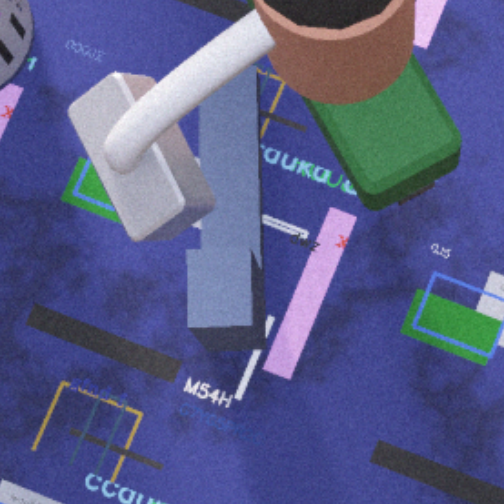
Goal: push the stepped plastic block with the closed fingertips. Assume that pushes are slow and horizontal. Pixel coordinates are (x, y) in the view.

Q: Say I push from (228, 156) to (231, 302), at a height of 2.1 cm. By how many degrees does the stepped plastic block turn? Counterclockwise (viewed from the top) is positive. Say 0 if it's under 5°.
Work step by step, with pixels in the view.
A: In the view, it goes mostly down.
The center of mass is at (229, 242).
The push's line passes through the center of mass.
Pushing down, through the center of mass, slides it with almost no turn.
Answer: 0
